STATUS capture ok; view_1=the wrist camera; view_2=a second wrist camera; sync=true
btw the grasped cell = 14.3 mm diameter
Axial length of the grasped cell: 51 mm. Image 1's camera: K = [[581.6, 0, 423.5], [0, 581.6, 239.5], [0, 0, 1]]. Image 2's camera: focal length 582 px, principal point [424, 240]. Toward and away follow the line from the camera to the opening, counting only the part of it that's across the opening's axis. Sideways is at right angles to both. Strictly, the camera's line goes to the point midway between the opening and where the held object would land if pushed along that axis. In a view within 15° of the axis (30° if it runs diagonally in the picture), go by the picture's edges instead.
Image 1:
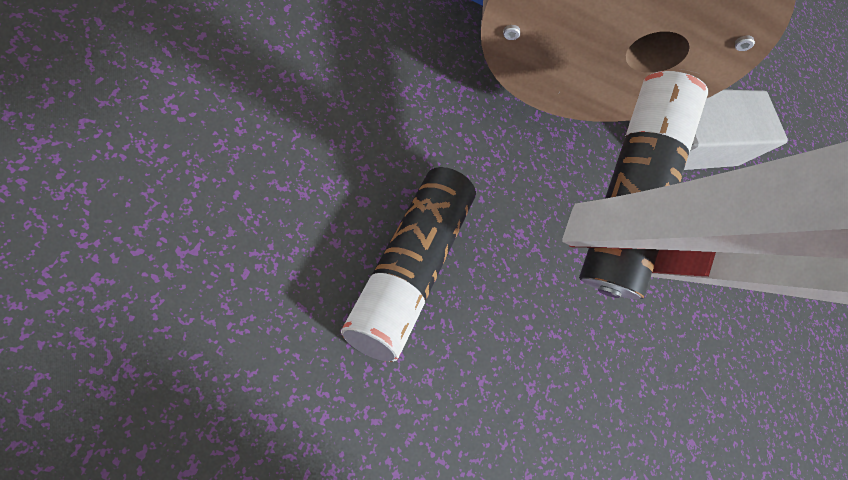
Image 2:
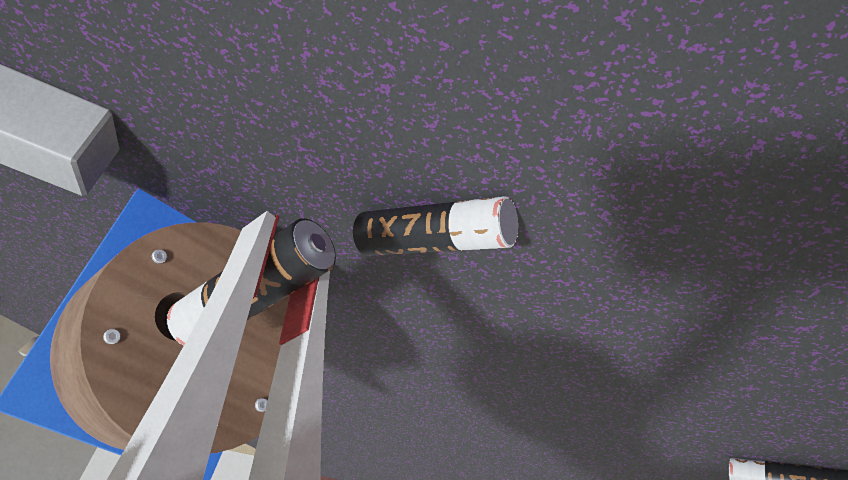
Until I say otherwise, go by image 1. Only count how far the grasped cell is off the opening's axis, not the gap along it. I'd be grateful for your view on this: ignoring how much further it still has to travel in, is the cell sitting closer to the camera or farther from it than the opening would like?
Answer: closer
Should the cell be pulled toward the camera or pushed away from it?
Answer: pushed
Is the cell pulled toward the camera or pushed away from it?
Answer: pulled
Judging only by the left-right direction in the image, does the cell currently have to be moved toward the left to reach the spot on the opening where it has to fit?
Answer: Yes
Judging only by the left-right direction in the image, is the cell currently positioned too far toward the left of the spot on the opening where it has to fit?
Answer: No
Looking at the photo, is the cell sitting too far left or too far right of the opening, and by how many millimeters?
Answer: Too far right, 3.4 mm
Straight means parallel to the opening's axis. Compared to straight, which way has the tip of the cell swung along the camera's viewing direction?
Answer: Toward the camera
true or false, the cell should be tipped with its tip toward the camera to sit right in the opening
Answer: false
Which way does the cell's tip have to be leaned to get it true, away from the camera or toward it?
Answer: Away
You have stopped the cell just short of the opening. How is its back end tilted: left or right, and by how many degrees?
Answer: Left, 19.3°
